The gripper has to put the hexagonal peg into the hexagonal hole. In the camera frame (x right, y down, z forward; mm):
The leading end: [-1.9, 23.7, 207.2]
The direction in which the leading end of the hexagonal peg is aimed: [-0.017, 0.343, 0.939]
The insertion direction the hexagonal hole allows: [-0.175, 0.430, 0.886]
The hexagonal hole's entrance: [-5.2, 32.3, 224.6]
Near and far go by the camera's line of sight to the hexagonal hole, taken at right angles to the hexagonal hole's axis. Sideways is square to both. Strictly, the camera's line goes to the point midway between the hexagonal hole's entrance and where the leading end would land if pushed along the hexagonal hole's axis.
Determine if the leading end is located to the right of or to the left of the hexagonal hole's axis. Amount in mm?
0 mm

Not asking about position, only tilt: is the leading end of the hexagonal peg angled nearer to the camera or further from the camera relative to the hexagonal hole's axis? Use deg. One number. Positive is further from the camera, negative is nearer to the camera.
9.2

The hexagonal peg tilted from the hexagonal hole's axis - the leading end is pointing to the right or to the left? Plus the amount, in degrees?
right, 5.7°

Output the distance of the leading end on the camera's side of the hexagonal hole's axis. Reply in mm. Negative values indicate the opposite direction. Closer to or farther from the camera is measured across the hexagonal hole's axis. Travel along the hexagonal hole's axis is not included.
0
